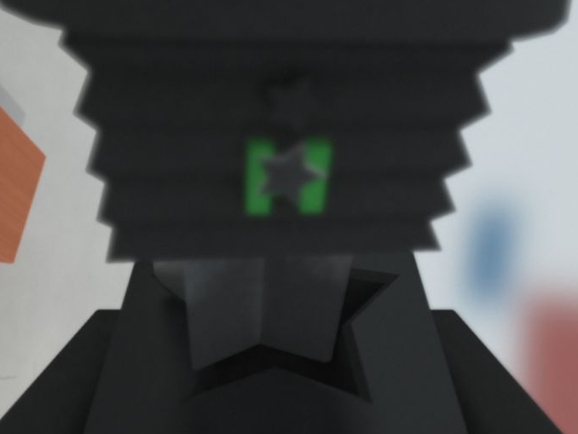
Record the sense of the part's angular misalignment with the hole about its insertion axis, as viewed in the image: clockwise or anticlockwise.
anticlockwise

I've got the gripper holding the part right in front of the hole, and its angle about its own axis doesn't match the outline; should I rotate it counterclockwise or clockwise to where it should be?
Rotate it 7° clockwise.

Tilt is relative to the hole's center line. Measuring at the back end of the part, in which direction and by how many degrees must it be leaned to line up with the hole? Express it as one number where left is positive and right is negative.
+3°

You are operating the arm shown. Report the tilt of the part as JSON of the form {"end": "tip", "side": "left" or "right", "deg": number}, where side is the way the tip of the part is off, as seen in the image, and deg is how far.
{"end": "tip", "side": "left", "deg": 3}

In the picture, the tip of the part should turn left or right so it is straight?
right

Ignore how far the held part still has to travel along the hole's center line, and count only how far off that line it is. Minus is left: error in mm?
-3 mm

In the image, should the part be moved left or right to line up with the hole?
Right
